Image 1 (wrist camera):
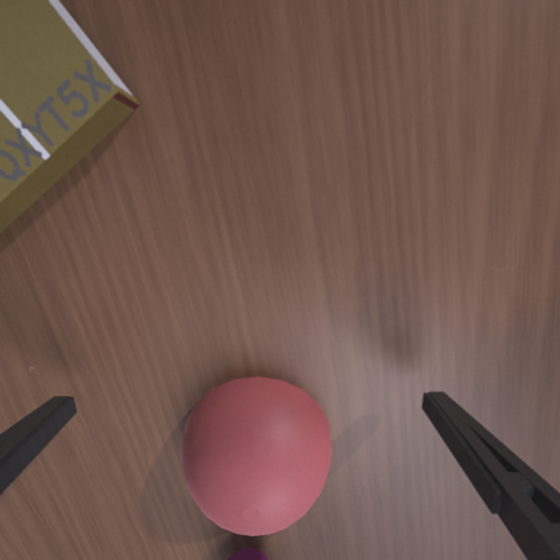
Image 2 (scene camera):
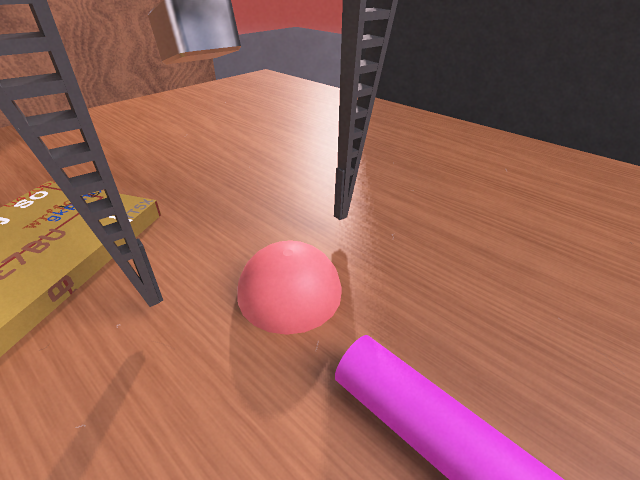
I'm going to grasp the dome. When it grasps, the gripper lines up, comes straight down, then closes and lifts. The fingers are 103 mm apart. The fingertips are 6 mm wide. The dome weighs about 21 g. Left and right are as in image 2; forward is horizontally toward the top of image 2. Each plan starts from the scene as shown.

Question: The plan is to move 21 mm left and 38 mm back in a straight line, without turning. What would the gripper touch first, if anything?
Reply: The dome

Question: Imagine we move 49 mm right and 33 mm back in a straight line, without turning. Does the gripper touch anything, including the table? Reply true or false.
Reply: false

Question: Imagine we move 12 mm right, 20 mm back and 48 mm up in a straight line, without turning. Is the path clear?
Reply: Yes.
